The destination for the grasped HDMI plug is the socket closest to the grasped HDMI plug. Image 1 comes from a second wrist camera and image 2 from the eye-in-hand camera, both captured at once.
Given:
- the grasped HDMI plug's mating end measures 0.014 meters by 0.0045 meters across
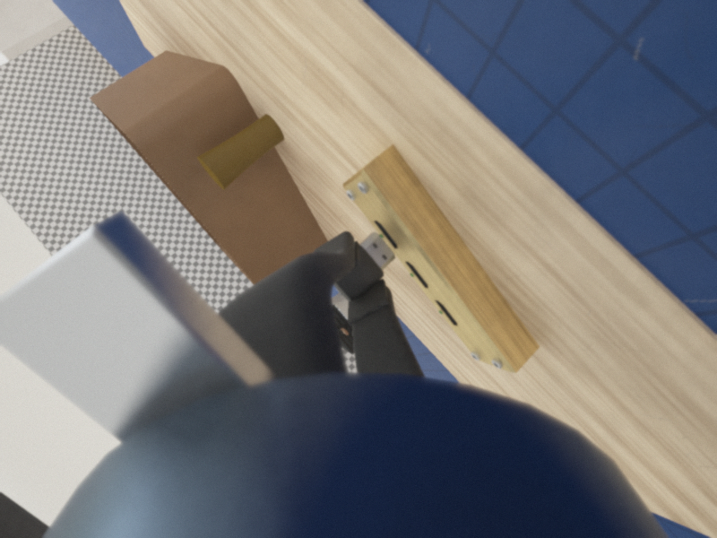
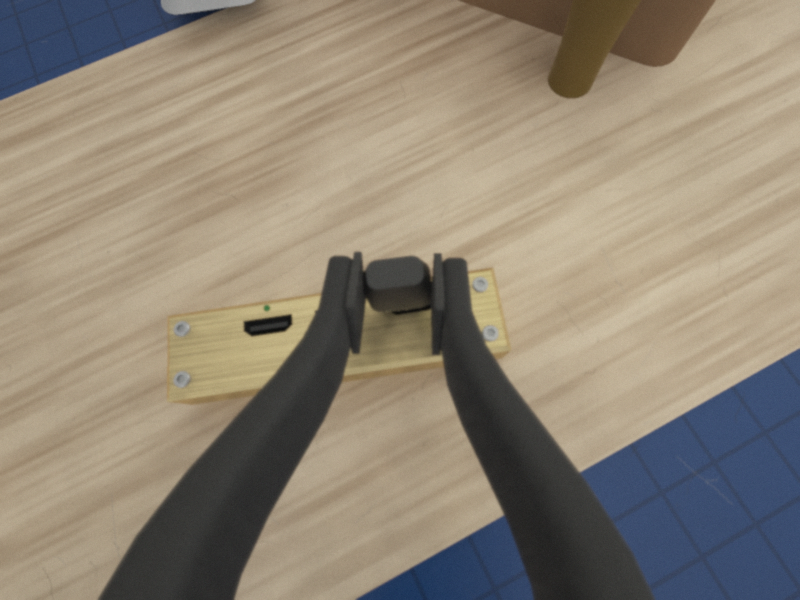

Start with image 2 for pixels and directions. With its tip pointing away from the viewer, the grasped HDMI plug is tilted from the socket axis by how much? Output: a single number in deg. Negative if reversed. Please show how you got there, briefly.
If it were straight, the grasped HDMI plug would be seen about 16° from end-on
It's seen about 16° from end-on
Its rear end leans 16 - 16 = 0°
Answer: 0

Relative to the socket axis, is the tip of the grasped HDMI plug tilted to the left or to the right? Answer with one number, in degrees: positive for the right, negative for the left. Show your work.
Tip at (402, 302)
20 mm back along its center line: (396, 280)
If it were straight, that would be at (399, 280)
The difference has a component of 2.9 px to the left
At about 4.02 px/mm, that's 2.9 / 4.02 = 0.7 mm
Its rear end leans asin(0.7 / 20) = 2° that way, so its tip points to the right
Answer: 2

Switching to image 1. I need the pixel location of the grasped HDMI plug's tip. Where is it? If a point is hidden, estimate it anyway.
(385, 244)

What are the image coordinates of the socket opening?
(386, 234)

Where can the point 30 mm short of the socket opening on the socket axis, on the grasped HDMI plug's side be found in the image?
(331, 283)

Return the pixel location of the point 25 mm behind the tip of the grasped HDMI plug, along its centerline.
(341, 286)

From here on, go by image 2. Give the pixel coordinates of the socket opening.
(411, 304)

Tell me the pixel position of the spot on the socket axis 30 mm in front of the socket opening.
(409, 269)

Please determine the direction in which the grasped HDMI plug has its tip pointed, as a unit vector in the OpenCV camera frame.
[0.07, 0.28, 0.96]

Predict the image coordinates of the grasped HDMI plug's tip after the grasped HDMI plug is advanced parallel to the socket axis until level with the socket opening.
(402, 305)

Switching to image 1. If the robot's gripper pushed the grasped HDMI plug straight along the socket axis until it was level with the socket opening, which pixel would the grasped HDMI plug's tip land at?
(390, 239)
